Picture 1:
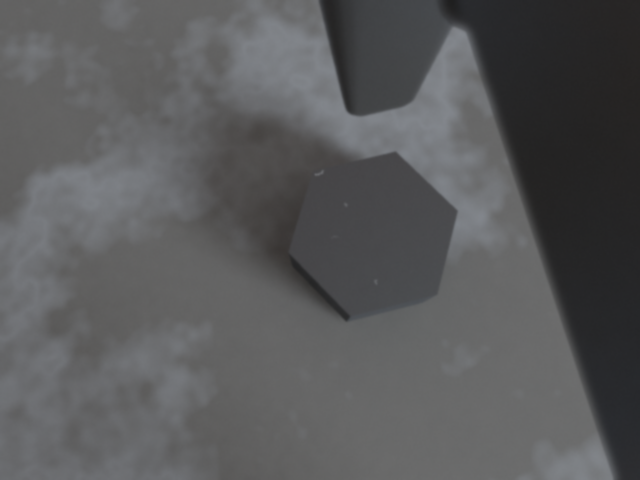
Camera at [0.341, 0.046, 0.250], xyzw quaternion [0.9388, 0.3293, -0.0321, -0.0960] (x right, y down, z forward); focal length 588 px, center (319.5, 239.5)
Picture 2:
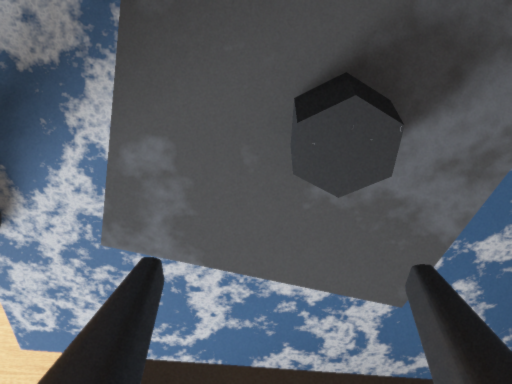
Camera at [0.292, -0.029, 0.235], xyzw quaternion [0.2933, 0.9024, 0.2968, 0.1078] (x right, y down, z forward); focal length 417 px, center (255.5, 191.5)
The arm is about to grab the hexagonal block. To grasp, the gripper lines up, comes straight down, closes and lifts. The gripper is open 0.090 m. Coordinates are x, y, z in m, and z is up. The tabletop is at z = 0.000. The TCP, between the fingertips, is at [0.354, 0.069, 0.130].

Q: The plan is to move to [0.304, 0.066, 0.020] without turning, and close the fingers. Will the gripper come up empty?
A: Yes.

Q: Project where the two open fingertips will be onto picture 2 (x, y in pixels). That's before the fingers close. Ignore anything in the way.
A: [268, 74] and [438, 77]

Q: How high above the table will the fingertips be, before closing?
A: 0.020 m
